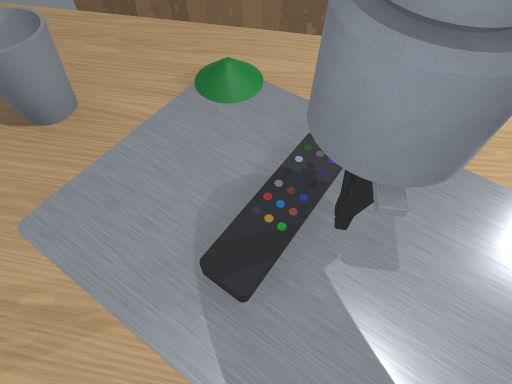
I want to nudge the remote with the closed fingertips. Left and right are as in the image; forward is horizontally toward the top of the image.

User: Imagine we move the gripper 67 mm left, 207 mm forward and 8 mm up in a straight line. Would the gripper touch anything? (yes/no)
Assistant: no
